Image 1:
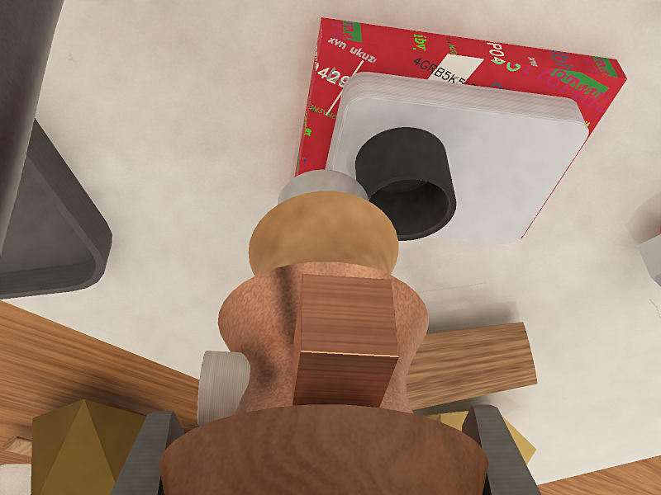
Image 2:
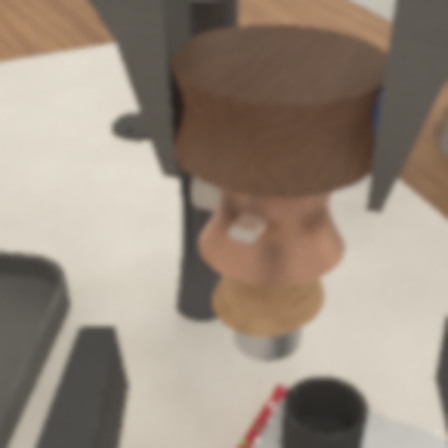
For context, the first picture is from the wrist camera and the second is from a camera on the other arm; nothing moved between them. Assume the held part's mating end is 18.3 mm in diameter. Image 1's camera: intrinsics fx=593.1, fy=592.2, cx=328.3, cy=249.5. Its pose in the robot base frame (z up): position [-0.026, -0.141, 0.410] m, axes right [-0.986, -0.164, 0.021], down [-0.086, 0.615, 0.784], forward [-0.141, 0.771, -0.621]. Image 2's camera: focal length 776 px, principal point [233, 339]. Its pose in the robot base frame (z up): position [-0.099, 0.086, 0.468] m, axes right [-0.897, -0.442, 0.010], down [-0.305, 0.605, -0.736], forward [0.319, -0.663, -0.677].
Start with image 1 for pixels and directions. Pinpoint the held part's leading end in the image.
[323, 202]
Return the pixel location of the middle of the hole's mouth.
[407, 210]
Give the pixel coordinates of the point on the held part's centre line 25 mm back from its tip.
[323, 302]
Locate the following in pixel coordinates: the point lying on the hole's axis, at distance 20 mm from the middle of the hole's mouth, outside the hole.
[417, 282]
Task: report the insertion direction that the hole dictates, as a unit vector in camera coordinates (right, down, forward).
[-0.02, -0.78, 0.62]
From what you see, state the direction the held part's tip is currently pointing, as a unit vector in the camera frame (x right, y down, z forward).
[-0.01, -0.75, 0.66]
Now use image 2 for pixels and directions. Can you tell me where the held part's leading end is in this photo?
[267, 339]
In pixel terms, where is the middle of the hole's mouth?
[325, 405]
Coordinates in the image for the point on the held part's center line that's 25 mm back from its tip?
[271, 262]
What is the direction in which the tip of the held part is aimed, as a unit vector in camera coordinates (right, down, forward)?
[-0.01, 0.77, 0.64]
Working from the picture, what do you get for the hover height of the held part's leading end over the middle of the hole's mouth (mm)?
8
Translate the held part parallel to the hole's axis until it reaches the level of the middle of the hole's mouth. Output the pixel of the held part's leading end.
[265, 360]
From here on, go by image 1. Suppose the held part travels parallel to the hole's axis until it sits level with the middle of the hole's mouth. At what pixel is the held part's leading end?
[322, 175]
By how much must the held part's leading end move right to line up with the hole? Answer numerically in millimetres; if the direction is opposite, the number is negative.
18
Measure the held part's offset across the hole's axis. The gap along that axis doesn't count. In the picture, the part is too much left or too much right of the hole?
Too much left
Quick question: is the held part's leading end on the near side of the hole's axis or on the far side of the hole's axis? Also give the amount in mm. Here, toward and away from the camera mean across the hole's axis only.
13 mm to the near side
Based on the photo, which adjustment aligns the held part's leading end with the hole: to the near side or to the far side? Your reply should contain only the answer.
far side
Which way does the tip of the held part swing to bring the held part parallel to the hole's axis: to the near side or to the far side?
near side
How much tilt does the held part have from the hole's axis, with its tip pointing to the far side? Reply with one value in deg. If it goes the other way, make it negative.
3
